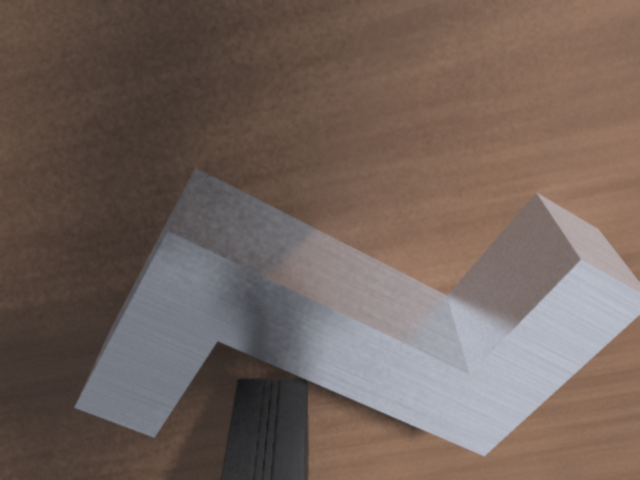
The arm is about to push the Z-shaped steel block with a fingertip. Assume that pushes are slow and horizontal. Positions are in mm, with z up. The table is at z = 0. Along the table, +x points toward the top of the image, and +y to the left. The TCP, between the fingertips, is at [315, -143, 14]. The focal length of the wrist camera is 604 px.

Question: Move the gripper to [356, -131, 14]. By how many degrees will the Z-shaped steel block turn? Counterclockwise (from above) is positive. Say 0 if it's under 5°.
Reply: -28

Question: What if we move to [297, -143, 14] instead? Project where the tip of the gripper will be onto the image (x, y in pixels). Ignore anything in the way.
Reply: [277, 474]

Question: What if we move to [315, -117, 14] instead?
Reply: [152, 418]
